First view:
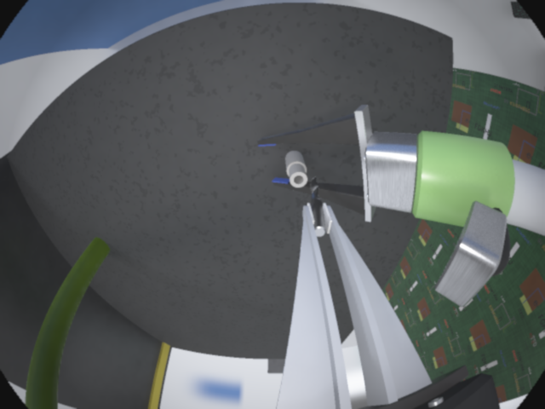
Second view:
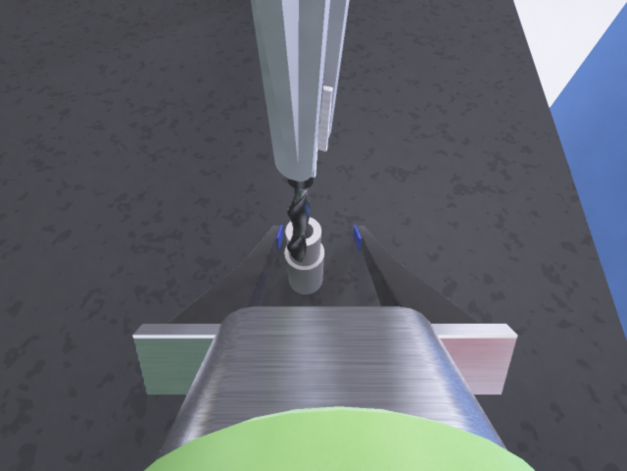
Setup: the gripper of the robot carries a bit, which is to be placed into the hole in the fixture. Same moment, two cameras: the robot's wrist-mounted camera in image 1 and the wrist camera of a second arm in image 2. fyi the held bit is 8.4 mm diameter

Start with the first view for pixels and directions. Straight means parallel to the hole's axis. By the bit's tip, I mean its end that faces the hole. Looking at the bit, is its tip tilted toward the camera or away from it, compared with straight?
away
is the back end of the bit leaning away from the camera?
no
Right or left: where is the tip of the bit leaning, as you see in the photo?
right
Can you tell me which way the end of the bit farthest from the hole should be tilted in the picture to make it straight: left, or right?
Right
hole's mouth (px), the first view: (298, 179)
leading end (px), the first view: (314, 179)
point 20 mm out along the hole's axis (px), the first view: (300, 191)
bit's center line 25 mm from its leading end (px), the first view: (315, 192)
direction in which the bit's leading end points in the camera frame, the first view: [0.13, -0.54, 0.83]
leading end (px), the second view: (295, 255)
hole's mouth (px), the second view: (303, 230)
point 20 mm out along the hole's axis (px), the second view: (302, 203)
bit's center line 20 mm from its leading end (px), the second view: (297, 225)
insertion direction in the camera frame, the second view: [0.00, 0.55, 0.84]
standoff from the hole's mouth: 1.9 mm
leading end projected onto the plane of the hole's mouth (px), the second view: (296, 257)
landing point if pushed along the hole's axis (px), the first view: (313, 178)
